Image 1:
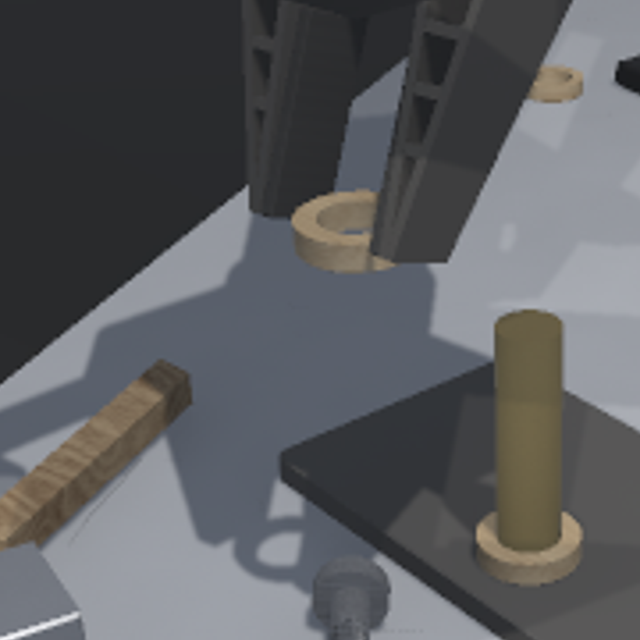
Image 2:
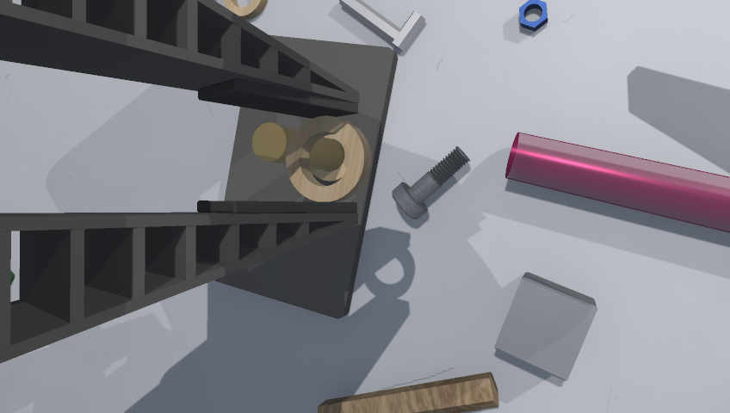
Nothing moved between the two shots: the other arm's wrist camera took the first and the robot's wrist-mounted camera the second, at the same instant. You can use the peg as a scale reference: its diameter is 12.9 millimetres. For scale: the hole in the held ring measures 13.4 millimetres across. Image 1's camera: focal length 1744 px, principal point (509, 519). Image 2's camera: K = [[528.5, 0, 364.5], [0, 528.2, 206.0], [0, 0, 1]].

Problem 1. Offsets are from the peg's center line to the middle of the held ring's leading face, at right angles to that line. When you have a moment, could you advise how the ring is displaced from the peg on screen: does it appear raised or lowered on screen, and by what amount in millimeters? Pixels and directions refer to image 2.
Lowered, 1.5 mm
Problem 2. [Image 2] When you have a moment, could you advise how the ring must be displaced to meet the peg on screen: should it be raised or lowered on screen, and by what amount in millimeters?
Raised, 1.5 mm
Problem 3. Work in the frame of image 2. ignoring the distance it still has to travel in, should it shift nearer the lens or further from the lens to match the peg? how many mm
further from the lens, 36.2 mm
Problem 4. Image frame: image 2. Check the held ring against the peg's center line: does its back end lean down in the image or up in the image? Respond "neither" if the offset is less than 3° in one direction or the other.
neither
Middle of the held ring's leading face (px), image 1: (358, 245)
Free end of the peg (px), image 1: (529, 325)
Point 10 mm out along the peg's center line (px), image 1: (529, 276)
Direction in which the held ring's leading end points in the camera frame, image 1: [0.01, 0.83, 0.56]
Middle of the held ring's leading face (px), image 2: (332, 160)
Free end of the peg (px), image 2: (269, 142)
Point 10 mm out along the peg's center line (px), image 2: (251, 138)
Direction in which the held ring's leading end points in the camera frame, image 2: [0.36, -0.01, 0.93]
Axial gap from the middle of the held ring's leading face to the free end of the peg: 26.9 mm
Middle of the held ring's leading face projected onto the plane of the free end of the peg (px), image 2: (369, 167)
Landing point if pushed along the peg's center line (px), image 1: (366, 385)
